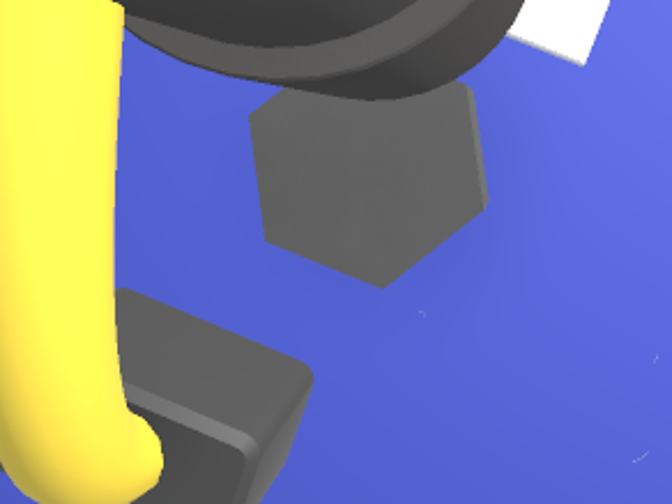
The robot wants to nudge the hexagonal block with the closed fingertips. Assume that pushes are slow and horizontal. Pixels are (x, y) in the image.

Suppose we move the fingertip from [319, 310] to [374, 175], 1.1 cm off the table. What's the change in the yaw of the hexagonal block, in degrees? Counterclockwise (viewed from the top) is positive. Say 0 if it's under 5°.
0
